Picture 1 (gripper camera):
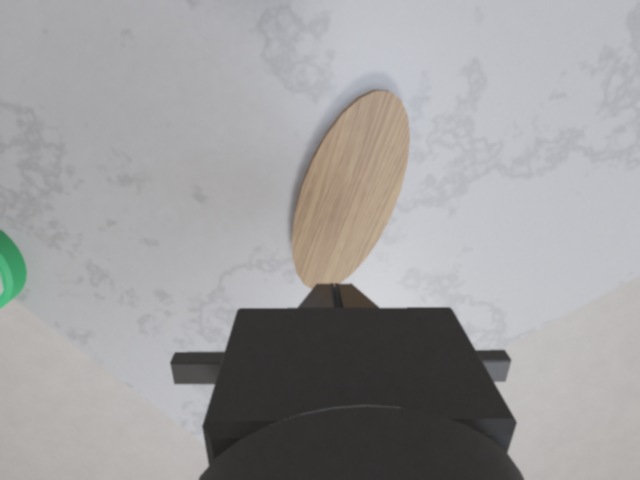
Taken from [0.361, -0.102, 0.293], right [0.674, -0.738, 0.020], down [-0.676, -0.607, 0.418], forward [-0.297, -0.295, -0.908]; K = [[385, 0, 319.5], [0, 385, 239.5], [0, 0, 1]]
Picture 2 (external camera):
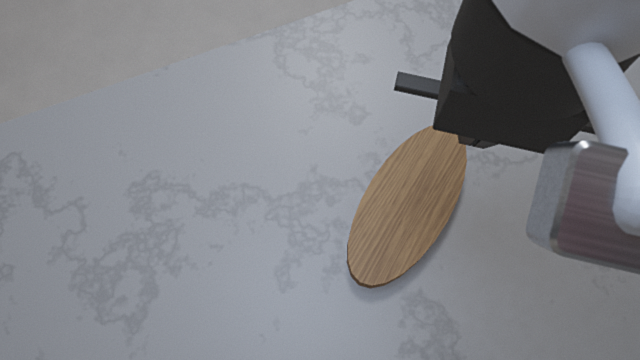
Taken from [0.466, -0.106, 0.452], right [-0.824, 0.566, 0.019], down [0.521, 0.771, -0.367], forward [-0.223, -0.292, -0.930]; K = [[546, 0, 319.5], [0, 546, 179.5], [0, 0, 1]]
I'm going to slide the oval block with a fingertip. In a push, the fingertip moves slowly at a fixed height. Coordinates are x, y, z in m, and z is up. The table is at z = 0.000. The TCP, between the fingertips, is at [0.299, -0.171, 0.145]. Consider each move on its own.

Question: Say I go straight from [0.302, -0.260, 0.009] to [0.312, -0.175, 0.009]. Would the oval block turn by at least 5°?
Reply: No

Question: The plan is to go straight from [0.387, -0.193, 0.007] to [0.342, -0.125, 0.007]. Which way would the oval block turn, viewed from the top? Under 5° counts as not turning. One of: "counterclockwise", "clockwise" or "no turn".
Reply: counterclockwise

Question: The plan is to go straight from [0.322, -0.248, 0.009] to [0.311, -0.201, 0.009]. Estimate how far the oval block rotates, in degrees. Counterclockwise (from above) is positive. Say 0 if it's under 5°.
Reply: 0

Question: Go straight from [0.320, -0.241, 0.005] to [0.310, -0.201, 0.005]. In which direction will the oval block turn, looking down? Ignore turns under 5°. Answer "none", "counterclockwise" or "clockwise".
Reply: none

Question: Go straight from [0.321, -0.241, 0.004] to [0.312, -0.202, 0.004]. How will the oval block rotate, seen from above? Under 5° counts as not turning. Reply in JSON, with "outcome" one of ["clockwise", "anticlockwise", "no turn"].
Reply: {"outcome": "no turn"}

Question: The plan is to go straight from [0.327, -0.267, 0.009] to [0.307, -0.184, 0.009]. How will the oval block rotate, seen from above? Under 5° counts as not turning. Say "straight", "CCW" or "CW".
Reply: straight

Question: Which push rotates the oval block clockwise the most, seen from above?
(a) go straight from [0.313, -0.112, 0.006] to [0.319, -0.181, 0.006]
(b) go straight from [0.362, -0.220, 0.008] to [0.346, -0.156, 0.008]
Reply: (a)
